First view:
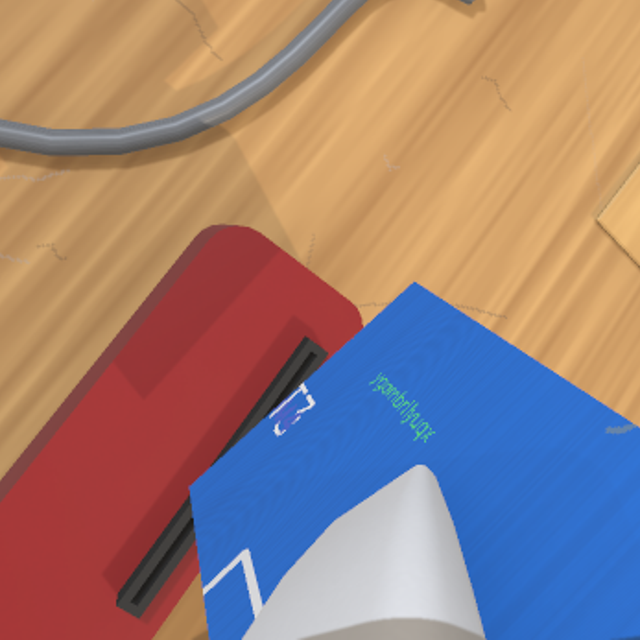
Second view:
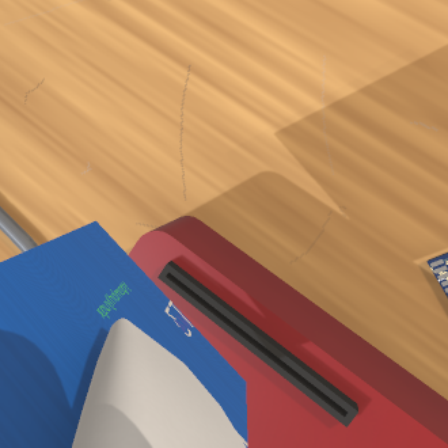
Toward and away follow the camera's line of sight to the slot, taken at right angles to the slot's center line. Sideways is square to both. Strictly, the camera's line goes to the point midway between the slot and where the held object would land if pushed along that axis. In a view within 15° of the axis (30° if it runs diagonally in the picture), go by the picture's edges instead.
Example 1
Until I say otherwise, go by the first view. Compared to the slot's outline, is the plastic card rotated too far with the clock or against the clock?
with

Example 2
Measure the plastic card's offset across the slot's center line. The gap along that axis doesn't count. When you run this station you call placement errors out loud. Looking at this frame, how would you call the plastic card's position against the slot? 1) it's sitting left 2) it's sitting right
2

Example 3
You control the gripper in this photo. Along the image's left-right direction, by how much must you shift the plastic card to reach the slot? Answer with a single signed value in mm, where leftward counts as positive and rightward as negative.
+20 mm

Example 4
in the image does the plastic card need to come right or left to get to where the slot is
left

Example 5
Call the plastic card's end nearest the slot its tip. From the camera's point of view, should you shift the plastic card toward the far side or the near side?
The far side

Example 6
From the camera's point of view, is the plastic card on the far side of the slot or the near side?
The near side

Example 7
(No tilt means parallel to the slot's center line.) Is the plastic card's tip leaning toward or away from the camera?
It's leaning toward the camera.

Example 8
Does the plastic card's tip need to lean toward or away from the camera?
It needs to lean away from the camera.

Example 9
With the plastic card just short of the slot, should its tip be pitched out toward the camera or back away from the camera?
Back away from the camera
